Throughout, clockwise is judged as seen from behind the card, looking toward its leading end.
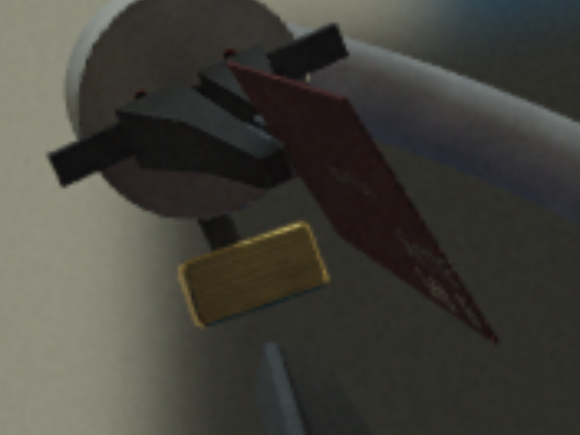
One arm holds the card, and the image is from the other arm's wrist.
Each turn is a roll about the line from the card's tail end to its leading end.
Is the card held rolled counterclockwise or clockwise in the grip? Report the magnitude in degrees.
Clockwise, 11 degrees
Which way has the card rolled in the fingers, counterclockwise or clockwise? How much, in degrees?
Clockwise, 11 degrees
